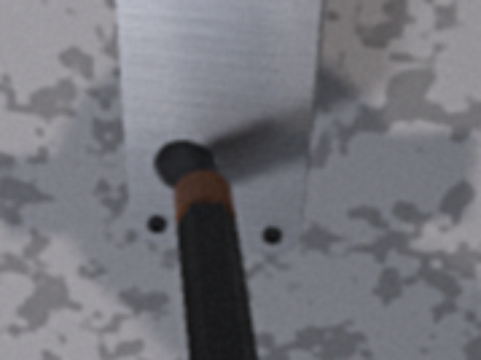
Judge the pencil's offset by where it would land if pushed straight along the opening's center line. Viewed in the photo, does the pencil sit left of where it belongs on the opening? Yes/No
No
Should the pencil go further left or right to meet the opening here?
left
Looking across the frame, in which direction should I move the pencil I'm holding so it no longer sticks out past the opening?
To the left.
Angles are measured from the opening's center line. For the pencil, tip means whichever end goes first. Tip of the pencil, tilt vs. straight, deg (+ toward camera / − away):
-6.0°
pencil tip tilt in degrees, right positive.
-11.5
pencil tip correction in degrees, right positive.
11.5
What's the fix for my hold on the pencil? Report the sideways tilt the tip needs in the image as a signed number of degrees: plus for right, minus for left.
11.5°
